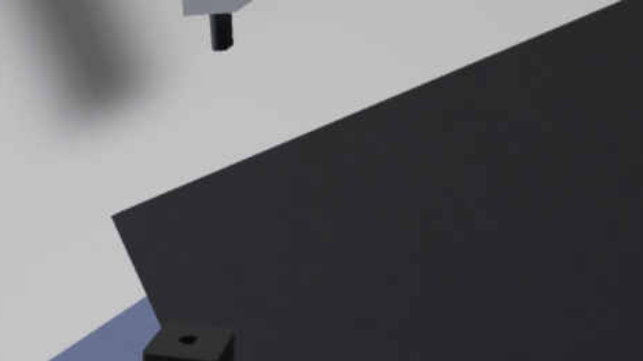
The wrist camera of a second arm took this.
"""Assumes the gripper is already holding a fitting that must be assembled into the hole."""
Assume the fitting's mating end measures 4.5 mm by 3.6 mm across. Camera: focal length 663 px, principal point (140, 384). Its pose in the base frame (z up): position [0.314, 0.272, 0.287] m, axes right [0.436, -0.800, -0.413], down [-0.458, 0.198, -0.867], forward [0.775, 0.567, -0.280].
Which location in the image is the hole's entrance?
(189, 339)
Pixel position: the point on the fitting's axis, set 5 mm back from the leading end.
(221, 18)
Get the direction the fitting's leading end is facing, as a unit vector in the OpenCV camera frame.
[0.15, 0.78, 0.61]
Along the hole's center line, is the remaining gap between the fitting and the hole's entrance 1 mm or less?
no
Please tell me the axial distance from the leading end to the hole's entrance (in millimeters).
59.6
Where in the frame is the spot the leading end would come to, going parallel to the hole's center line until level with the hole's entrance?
(220, 336)
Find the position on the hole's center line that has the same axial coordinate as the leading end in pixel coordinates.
(185, 50)
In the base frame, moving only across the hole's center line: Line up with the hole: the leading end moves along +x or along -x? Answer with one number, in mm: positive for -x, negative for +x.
4.1
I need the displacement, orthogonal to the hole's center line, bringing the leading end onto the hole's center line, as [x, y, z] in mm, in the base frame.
[-4.1, 5.5, 2.5]
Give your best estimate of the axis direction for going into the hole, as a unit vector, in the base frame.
[0.00, 0.41, -0.91]
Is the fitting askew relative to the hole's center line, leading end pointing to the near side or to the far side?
far side
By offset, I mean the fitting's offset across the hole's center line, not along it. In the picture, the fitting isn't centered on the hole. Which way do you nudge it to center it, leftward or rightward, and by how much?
Leftward, 7.1 mm
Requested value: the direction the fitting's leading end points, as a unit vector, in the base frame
[0.17, 0.38, -0.91]
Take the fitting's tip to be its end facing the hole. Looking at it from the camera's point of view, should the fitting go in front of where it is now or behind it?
front
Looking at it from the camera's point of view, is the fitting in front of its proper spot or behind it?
behind
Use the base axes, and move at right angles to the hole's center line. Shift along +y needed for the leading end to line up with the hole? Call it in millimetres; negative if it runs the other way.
5.5
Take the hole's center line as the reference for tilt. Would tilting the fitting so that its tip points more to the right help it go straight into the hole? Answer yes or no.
no
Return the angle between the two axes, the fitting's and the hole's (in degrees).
10.1
